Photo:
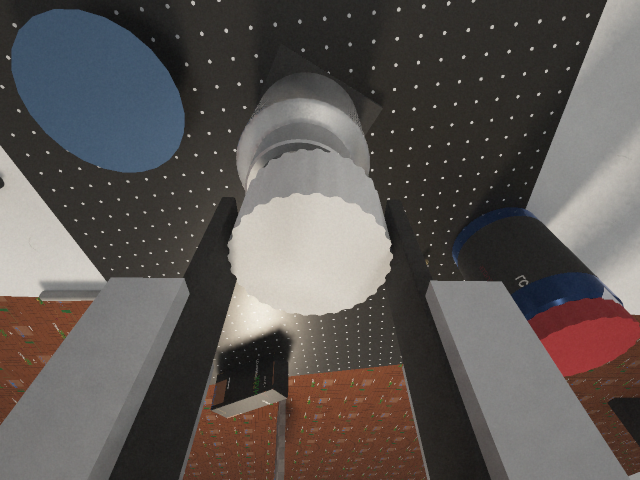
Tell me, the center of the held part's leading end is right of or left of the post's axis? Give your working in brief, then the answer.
Leading end at [312, 212], post at [300, 194]
Gap along the axis ≈ 11.9 mm
Pushed straight on, it lands at [313, 195]
Its miss has a component of 12.2 px right
Scale that way ≈ 2.62 px/mm
Offset = 12.2 / 2.62 = 4.7 mm
So: Right
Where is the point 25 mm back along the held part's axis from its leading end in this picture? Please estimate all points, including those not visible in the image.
[310, 260]
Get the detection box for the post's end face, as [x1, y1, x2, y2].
[246, 143, 354, 237]
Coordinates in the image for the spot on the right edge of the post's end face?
[353, 198]
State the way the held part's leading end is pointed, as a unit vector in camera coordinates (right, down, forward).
[0.01, -0.63, 0.78]
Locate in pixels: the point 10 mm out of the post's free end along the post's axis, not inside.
[299, 208]
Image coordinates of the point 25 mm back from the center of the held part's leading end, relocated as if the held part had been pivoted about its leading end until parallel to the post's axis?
[310, 259]
